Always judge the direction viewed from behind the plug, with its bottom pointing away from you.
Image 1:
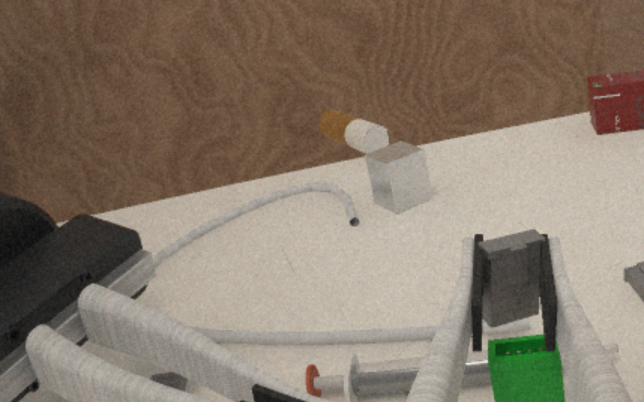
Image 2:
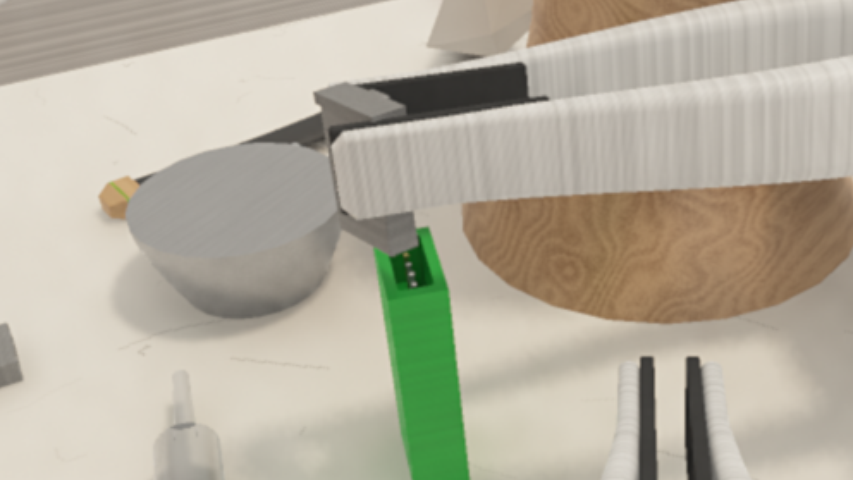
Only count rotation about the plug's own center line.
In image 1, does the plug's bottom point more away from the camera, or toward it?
Away

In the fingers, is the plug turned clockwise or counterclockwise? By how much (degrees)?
Counterclockwise, 27°
